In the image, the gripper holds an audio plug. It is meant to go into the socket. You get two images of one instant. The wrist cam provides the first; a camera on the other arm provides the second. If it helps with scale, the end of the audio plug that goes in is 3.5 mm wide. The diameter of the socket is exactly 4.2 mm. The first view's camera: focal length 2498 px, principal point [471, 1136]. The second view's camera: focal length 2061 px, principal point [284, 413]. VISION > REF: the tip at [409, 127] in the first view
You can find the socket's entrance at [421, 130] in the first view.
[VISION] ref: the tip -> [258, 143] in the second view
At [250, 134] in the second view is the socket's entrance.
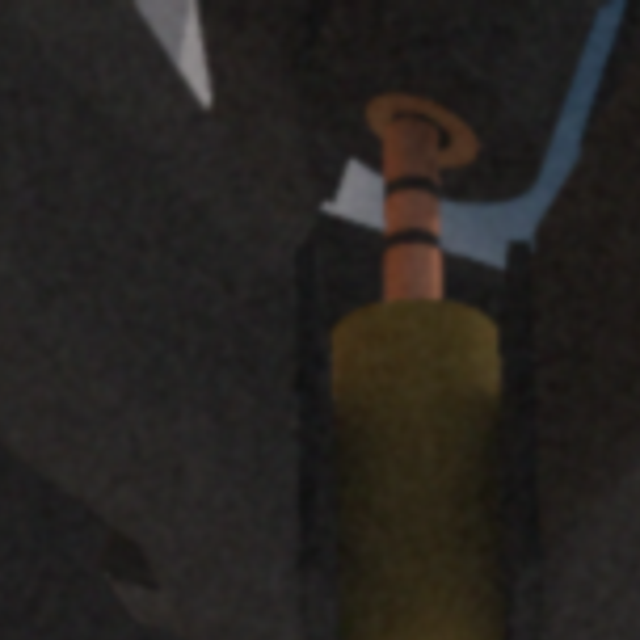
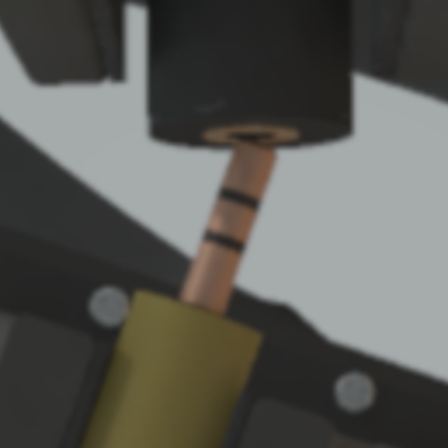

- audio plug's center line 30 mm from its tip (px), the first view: [421, 583]
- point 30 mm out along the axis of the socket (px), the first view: [265, 559]
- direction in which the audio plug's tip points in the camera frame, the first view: [-0.03, -0.99, 0.14]
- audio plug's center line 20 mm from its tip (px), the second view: [173, 387]
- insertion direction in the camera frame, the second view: [-0.02, -1.00, 0.03]
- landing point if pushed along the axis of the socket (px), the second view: [258, 136]
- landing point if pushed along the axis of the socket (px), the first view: [412, 119]
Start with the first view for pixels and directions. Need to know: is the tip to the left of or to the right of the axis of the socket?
left
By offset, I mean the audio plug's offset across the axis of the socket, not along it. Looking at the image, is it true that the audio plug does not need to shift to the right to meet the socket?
No
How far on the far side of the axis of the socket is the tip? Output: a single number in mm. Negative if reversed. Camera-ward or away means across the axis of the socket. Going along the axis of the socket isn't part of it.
-0.8
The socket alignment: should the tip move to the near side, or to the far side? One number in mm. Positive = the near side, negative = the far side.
-0.8
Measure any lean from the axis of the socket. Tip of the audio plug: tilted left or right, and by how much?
Left by 20°
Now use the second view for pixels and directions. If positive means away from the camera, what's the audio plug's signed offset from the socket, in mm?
+0.9 mm
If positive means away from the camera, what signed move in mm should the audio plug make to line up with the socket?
-0.9 mm
